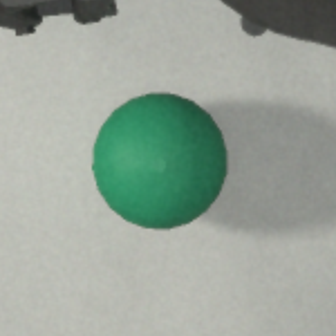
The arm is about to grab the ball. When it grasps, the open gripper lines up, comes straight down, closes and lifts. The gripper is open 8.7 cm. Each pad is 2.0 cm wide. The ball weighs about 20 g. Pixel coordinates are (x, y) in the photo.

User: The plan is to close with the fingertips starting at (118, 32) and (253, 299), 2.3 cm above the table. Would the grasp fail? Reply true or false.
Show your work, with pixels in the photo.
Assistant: Way in: clear.
The fingers overlap it by 1.7 cm from their tips.
Width at the pads: 3.9 cm
Once gripped, the pads press on it about 10° from head-on.
Weight: about 20 g
Center of mass: (159, 160), 0.6 cm horizontally from the middle of where it's gripped
The pads can hold that.
Answer: false
